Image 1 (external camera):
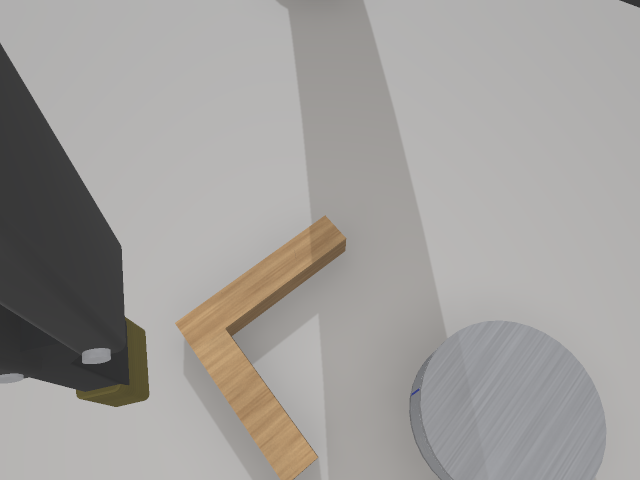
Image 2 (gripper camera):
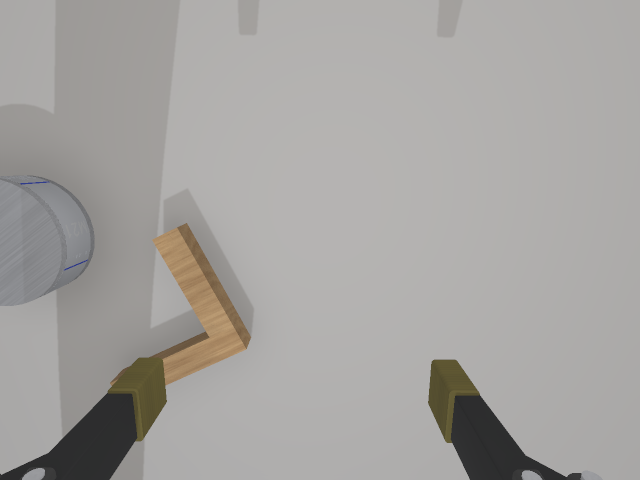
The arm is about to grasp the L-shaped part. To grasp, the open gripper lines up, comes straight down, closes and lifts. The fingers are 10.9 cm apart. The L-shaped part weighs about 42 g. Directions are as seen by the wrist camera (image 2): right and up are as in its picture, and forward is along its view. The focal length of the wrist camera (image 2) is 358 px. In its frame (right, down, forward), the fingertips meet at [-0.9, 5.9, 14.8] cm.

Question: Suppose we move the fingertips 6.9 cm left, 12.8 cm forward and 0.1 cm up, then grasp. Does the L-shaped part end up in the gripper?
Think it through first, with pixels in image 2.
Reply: Open fingertips: [147, 314] and [289, 315]
Their height above the table: 0.2 cm
Way in: clear.
The fingers overlap it by 1.7 cm from their tips.
Width at the pads: 3.0 cm
Once gripped, the pads press on it head-on.
Weight: about 42 g
Center of mass: [188, 326], 2.6 cm horizontally from the middle of where it's gripped
The pads can hold that.
Answer: Yes.

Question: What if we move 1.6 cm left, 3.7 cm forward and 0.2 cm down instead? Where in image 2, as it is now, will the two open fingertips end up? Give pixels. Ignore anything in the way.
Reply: [164, 357] and [376, 358]

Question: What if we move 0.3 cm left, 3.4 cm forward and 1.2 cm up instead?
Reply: [189, 330] and [403, 332]

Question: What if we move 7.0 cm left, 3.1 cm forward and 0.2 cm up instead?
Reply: [51, 352] and [270, 354]

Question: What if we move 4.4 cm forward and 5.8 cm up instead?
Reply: [200, 241] and [404, 242]

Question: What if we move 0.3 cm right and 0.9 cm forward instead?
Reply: [180, 372] and [429, 374]

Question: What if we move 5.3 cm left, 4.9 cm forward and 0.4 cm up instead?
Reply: [106, 338] and [305, 339]

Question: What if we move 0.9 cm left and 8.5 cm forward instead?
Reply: [207, 329] and [375, 330]

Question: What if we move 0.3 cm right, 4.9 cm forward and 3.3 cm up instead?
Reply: [209, 285] and [408, 286]
